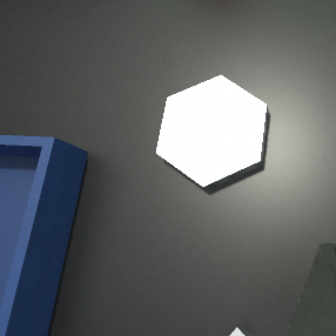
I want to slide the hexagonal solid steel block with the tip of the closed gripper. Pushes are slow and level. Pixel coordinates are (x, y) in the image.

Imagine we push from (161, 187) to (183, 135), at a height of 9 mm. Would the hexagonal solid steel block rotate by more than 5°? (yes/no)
yes
